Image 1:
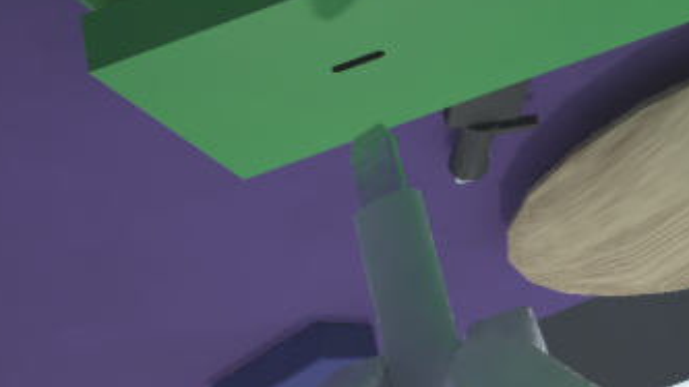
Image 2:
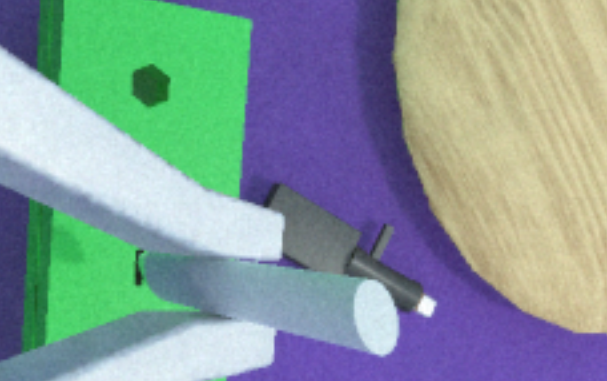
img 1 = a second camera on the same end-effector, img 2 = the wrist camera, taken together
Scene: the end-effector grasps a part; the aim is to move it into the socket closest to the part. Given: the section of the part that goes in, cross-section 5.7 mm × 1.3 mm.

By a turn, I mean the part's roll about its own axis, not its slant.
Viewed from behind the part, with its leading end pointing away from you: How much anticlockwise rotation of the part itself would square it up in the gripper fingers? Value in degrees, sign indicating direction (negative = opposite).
-23

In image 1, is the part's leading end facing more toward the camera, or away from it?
away

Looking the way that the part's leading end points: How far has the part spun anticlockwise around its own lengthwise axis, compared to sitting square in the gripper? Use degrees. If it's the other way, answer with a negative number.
23

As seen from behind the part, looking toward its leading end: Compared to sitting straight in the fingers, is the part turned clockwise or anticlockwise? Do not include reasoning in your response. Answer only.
anticlockwise
